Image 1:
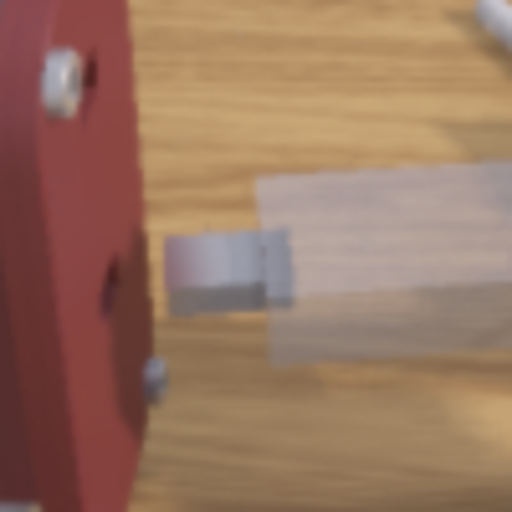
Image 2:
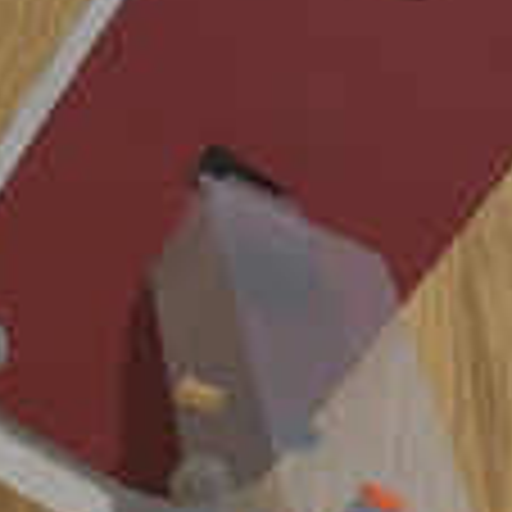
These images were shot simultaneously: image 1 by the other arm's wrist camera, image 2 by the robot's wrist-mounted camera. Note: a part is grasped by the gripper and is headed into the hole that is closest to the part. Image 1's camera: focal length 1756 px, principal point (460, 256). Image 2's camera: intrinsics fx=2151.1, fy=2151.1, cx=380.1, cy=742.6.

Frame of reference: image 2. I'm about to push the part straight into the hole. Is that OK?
Not yet. Swing the part's rear end 10.6° left and 4.8° towards the camera, pivoting on its tip. Turn it 5.0° clockwise, as seen from its rear end. Move the part 2 mm left and 1 mm away from the camera. Then slide it straight in.
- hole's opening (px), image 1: (109, 291)
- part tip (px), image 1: (165, 277)
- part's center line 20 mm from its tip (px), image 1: (360, 263)
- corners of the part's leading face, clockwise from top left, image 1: (162, 236), (165, 265), (167, 318), (165, 289)
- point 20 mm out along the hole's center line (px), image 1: (304, 305)
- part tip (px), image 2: (251, 208)
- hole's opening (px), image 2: (235, 190)
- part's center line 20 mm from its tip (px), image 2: (283, 327)
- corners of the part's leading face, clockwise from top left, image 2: (226, 171), (299, 205), (275, 244), (203, 211)
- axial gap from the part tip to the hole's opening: 6 mm
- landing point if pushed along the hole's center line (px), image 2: (254, 184)
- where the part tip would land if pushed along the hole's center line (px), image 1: (110, 273)

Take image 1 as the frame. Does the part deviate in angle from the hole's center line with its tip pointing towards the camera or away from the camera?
towards
